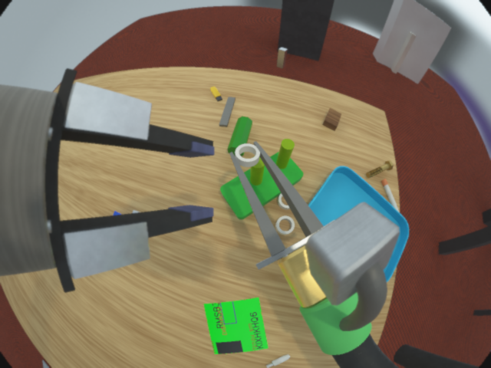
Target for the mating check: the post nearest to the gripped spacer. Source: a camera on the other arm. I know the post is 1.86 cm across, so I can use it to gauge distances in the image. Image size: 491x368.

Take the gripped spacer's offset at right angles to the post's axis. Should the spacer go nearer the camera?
No
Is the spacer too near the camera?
Yes
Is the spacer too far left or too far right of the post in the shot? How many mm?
Left, 13.1 mm
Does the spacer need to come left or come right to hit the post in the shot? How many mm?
Right, 13.1 mm
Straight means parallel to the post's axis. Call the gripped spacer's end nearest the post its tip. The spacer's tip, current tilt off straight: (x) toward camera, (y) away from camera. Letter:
x
